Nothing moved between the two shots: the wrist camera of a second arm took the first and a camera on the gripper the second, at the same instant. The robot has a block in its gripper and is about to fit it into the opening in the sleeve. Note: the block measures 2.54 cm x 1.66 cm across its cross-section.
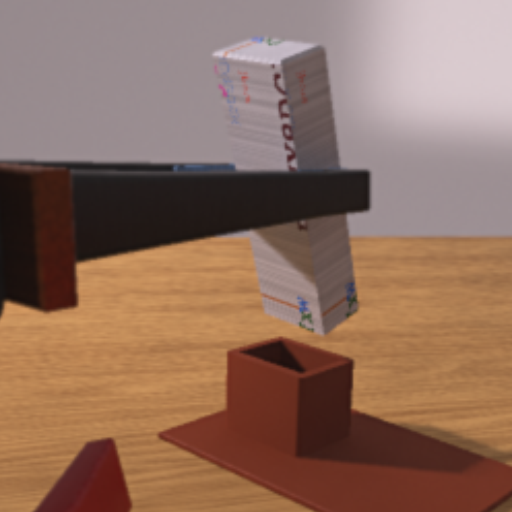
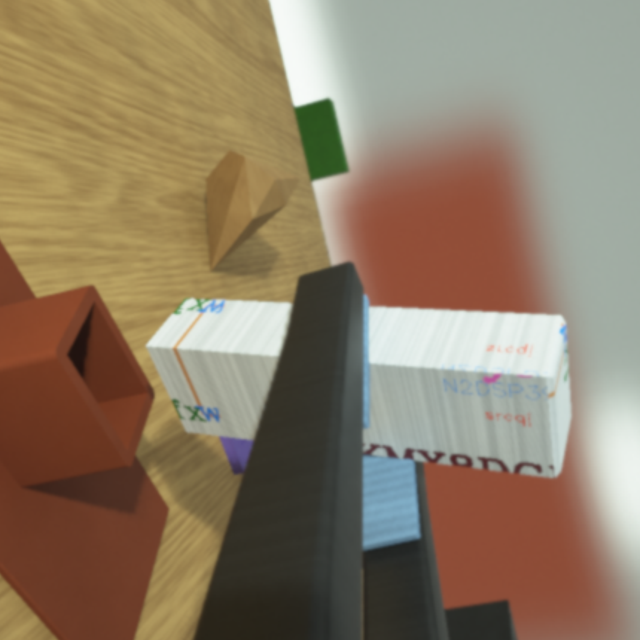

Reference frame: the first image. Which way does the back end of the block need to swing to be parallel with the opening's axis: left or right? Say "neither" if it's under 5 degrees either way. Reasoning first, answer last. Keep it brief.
Tip at (311, 314)
50 mm back along its center line: (287, 168)
If it were straight, that would be at (318, 155)
The difference has a component of 29.9 px left
At about 3.42 px/mm, that's 29.9 / 3.42 = 8.7 mm
Its back end leans asin(8.7 / 50) = 10° that way, so its tip points right
Final answer: Right

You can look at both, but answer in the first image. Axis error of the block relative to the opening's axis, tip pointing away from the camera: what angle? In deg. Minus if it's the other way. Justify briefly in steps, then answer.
If it were straight, the block would be seen about 74° from end-on
It's seen about 58° from end-on
Its back end leans 74 - 58 = 16° toward the camera, so its tip points away from the camera
Final answer: +16

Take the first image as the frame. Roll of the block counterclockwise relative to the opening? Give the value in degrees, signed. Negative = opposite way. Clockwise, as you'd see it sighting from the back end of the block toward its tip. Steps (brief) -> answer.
Across its tip, its midline runs from (296, 325) to (327, 303)
Matched to the opening, that would run from (296, 325) to (327, 303)
So it's rolled about 0°
Final answer: 0
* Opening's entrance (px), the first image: (290, 355)
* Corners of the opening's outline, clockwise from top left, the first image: (238, 351), (280, 340), (342, 359), (301, 373)
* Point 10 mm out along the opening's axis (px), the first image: (291, 325)
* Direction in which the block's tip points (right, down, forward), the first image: [0.08, 0.85, 0.53]
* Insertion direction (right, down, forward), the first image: [-0.07, 0.97, 0.24]
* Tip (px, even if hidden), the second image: (182, 365)
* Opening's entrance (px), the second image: (110, 375)
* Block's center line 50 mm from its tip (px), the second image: (389, 383)
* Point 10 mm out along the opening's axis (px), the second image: (152, 366)
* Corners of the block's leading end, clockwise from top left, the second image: (181, 304), (213, 381), (183, 425), (146, 346)
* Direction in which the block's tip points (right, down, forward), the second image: [-0.92, -0.05, 0.38]
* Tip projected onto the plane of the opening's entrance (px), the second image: (125, 377)
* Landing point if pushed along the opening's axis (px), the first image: (310, 356)

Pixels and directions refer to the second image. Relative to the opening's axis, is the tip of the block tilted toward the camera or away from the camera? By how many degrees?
Away, 14 degrees

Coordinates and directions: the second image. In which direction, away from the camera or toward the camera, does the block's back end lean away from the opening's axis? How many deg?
Toward, 14 degrees
